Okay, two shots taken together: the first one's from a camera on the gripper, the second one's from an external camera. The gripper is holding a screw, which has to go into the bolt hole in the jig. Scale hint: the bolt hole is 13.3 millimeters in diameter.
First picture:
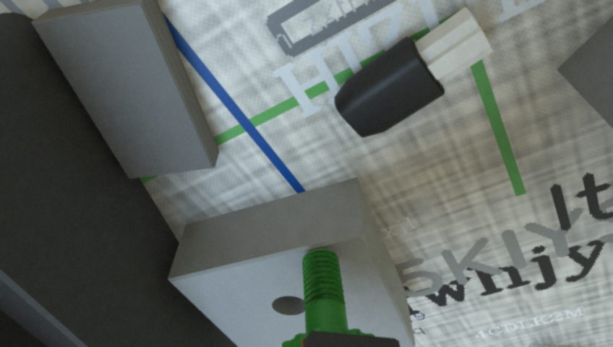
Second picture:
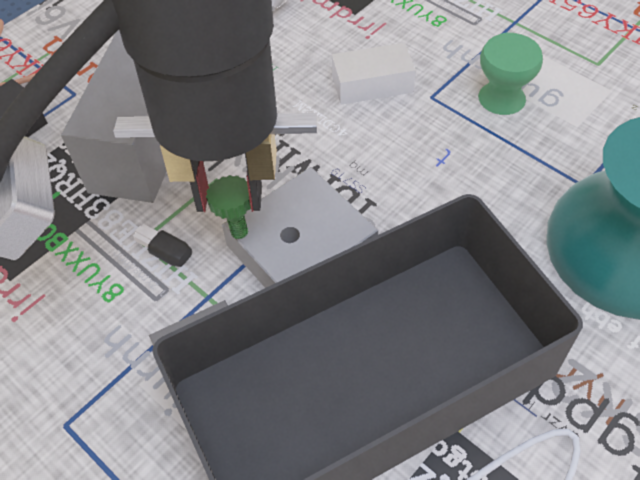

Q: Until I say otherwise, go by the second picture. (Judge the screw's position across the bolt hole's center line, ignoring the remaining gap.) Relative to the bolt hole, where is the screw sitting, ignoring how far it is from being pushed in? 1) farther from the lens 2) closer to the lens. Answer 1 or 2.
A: 1
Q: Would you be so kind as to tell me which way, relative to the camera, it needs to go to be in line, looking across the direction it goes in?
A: Toward the camera
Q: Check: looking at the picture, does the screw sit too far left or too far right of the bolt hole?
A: Too far left
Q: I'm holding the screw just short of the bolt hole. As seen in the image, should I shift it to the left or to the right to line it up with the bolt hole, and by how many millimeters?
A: To the right, 32.5 mm
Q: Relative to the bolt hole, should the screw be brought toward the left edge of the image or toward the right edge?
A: It should be brought toward the right edge.
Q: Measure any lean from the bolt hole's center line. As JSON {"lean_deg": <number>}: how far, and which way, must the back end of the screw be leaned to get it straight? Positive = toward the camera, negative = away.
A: {"lean_deg": 3.9}
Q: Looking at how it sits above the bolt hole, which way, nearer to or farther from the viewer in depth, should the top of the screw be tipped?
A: Toward the viewer
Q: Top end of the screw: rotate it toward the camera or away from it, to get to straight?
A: Toward
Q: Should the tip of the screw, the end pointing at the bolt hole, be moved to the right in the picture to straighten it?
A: No
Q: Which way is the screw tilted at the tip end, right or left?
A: Right
